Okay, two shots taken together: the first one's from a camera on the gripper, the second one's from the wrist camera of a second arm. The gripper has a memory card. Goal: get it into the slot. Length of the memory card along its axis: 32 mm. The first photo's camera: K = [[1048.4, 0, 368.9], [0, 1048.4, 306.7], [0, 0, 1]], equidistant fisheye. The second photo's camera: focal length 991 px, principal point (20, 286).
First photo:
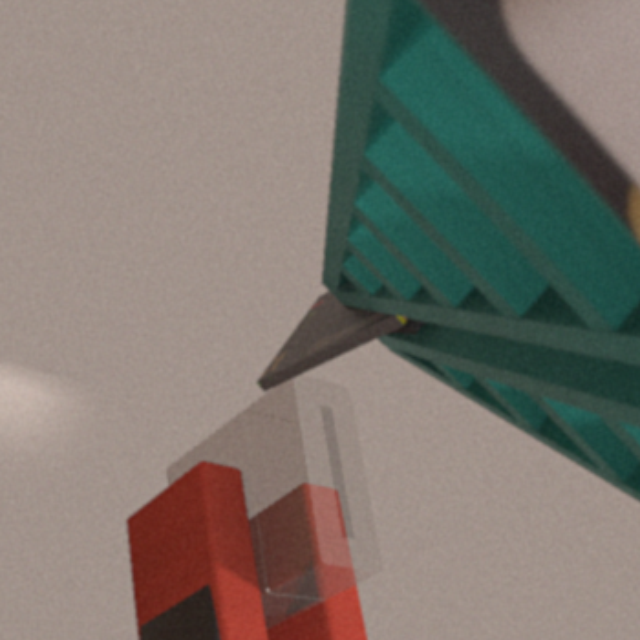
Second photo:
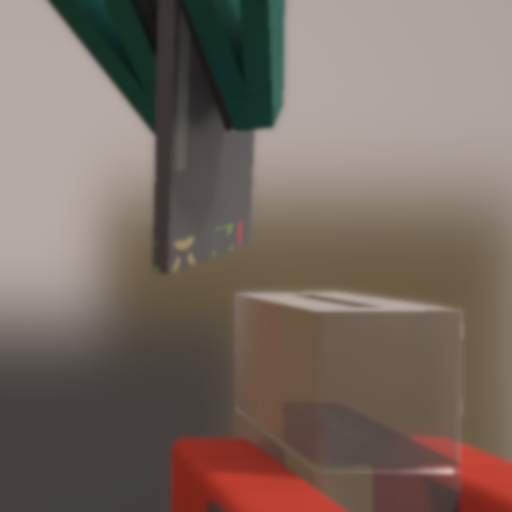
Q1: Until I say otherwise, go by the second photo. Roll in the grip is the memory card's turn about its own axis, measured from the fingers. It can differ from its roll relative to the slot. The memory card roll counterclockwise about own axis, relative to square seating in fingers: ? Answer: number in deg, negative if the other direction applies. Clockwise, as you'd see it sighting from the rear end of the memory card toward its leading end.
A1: 0

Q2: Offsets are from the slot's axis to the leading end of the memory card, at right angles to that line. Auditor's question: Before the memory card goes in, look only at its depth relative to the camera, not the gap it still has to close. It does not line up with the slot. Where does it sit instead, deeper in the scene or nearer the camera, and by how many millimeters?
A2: Deeper in the scene, 17.2 mm

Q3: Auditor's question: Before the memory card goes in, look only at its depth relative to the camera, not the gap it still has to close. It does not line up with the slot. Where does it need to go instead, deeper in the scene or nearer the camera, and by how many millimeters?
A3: Nearer the camera, 17.2 mm

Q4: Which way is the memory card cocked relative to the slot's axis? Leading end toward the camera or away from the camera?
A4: away

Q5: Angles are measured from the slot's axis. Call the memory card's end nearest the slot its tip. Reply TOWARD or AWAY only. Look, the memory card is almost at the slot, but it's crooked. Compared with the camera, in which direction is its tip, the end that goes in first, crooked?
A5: AWAY

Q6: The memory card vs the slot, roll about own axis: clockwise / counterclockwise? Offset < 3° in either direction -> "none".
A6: clockwise

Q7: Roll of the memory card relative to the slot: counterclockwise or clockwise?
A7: clockwise
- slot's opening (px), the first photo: (336, 470)
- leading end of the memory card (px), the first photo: (291, 342)
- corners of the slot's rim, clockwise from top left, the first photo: (320, 404), (331, 407), (354, 538), (342, 536)
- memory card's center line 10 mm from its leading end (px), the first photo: (331, 322)
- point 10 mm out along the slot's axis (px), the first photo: (376, 444)
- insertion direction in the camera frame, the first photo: [-0.66, 0.50, 0.56]
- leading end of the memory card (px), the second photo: (204, 257)
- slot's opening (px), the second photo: (330, 300)
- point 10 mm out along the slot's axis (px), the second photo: (330, 205)
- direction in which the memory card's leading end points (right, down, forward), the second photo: [0.01, 0.98, 0.22]
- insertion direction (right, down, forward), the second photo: [0.01, 1.00, 0.04]
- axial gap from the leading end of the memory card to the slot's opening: 4.4 mm
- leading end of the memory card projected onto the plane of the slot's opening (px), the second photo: (204, 291)
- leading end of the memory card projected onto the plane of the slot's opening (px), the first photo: (276, 354)

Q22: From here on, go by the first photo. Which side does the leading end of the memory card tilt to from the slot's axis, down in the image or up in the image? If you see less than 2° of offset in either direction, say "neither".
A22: up
